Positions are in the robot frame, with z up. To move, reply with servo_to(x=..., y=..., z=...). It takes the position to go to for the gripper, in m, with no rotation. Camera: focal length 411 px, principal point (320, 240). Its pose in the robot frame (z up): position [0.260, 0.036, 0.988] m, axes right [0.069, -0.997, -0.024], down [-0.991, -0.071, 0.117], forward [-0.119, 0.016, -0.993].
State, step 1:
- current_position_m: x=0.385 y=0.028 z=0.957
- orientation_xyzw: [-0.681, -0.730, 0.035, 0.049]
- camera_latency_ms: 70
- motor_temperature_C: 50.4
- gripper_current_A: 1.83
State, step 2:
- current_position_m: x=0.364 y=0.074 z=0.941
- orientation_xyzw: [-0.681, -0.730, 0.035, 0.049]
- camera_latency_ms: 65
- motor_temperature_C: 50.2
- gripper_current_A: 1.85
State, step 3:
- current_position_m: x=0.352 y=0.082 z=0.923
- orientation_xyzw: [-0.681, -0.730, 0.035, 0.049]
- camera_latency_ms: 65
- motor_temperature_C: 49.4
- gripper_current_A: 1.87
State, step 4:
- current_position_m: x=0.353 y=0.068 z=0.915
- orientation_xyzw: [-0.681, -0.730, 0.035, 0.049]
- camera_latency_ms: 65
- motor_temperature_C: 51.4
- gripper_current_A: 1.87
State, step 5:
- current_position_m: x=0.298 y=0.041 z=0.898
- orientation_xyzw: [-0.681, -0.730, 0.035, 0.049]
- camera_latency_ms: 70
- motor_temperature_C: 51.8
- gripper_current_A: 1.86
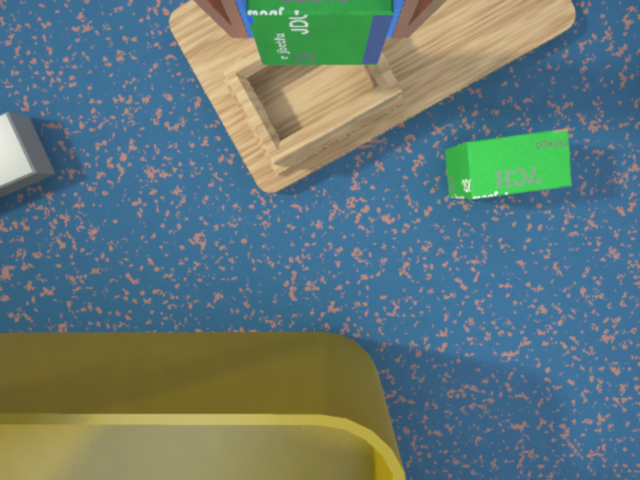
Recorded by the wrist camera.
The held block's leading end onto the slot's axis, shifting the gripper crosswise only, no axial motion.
servo_to(x=0.291, y=0.043, z=0.898)

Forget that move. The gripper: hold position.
servo_to(x=0.298, y=0.041, z=0.898)
